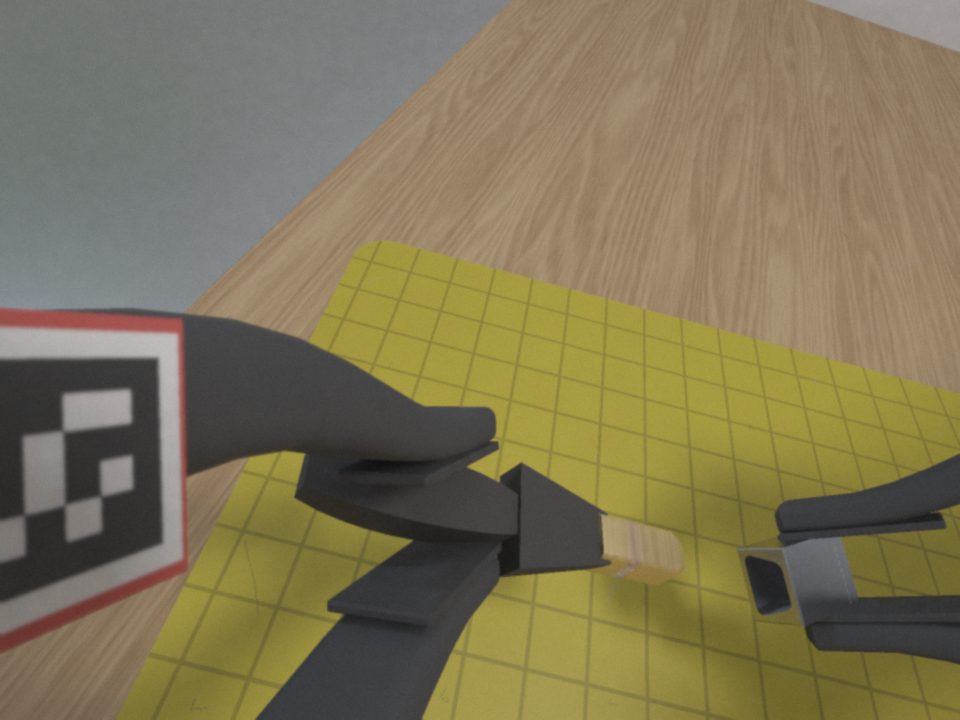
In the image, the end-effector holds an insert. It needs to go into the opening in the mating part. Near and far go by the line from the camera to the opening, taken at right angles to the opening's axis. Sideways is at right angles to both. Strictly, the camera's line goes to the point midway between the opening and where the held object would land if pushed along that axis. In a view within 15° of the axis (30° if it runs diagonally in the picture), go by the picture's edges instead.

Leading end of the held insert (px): [674, 557]
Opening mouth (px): [768, 585]
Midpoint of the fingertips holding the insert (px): [459, 492]
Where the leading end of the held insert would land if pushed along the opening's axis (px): [731, 541]
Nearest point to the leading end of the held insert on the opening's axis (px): [710, 607]

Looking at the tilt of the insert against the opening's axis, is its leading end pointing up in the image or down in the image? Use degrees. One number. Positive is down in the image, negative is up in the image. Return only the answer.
+20

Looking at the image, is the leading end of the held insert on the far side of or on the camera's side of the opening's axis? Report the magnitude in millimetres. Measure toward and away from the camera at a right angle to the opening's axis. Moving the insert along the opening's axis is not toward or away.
Far side, 4.1 mm

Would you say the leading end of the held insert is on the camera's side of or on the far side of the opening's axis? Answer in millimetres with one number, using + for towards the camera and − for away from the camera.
-4.1

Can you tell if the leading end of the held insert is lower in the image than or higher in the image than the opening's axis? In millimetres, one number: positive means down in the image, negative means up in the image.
-12.0

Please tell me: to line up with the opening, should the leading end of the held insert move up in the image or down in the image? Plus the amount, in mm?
Down, 12.0 mm

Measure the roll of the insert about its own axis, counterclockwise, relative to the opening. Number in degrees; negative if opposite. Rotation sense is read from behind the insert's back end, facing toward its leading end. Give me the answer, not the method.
+12

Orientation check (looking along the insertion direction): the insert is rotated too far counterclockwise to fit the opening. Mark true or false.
True
